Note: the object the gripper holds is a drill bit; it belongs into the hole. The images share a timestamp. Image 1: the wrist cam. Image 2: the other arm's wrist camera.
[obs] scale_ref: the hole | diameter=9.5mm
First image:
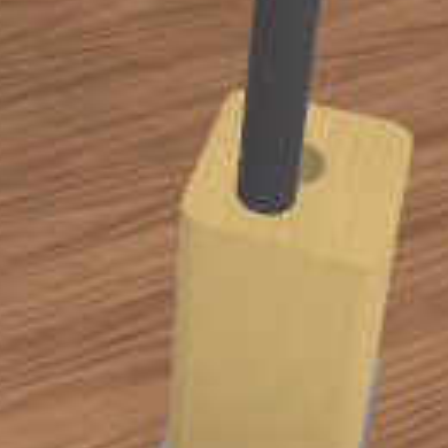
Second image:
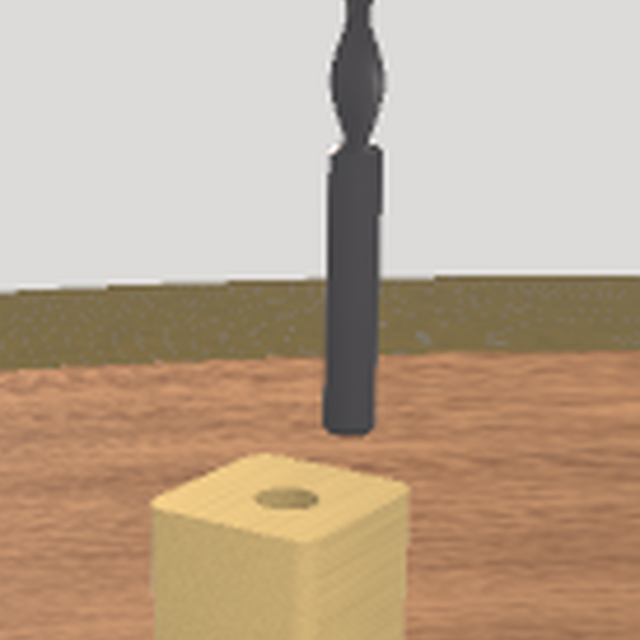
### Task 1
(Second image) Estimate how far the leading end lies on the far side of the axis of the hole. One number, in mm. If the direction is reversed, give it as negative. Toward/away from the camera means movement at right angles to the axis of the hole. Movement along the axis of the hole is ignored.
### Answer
13
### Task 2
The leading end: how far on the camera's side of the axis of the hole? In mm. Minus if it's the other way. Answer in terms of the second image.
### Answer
-13
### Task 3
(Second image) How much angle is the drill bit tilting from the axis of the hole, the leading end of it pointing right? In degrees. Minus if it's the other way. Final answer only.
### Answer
0
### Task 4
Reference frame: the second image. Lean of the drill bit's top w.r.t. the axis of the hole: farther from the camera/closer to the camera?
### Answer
farther
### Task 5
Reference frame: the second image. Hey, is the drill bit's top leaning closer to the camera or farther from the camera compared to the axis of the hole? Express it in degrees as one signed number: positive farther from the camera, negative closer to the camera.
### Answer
2
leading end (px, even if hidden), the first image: [265, 197]
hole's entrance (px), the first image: [293, 161]
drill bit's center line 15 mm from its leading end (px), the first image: [275, 107]
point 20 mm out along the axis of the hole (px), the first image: [305, 47]
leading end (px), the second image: [348, 431]
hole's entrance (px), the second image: [287, 498]
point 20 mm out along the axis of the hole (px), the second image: [288, 365]
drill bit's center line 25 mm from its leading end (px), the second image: [353, 266]
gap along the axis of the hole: 7 mm
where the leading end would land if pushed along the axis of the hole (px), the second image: [347, 472]
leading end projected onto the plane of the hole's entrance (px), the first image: [261, 234]
